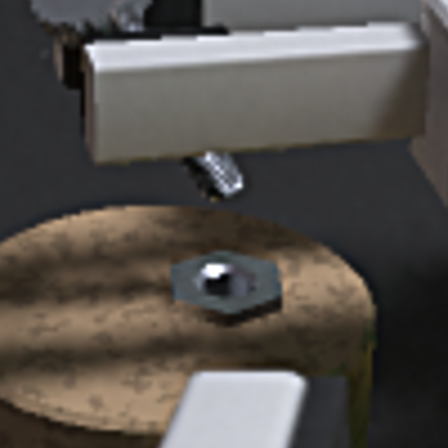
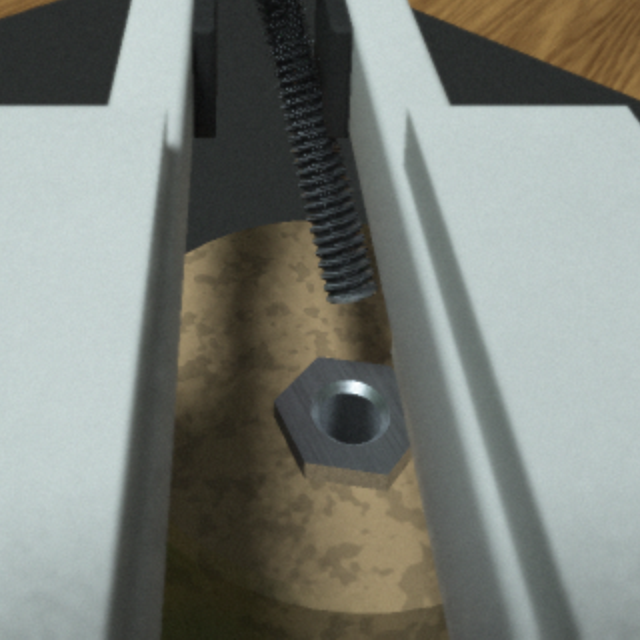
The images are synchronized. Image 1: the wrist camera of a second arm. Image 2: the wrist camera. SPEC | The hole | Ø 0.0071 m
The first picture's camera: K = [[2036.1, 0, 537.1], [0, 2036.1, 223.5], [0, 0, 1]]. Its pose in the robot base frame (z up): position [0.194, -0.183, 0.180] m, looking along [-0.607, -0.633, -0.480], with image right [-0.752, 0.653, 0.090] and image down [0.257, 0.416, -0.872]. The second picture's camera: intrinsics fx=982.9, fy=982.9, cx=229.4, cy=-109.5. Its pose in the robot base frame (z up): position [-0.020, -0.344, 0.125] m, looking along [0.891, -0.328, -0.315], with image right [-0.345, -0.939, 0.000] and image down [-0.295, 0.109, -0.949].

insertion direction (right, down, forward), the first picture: [-0.09, 0.87, 0.48]
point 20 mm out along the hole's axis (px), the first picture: (228, 152)
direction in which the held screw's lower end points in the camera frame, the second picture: [0.23, 0.95, -0.18]
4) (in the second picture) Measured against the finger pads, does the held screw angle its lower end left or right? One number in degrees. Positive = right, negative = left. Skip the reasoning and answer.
13.5
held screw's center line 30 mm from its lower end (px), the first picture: (125, 41)
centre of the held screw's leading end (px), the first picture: (222, 185)
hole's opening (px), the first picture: (226, 280)
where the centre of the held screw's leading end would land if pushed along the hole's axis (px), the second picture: (347, 406)
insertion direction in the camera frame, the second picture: [0.00, 0.95, 0.31]
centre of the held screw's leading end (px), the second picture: (352, 296)
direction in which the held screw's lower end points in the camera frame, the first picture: [0.29, 0.58, 0.76]
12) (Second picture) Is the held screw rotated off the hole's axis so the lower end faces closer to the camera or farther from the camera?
closer
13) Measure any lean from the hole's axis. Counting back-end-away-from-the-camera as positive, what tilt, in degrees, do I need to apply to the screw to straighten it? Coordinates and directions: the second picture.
-27.2 degrees
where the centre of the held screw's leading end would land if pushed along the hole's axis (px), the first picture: (221, 282)
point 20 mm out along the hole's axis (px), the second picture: (357, 264)
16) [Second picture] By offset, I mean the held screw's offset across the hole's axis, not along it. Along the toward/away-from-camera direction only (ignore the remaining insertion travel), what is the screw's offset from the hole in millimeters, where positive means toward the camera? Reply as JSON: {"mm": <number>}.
{"mm": -0.7}
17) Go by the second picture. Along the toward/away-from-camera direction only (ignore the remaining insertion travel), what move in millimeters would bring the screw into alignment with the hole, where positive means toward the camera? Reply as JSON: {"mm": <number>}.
{"mm": 0.7}
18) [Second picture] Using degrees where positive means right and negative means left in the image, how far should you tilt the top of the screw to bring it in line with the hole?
17.7°
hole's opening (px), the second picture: (350, 411)
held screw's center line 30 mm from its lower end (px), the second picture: (285, 26)
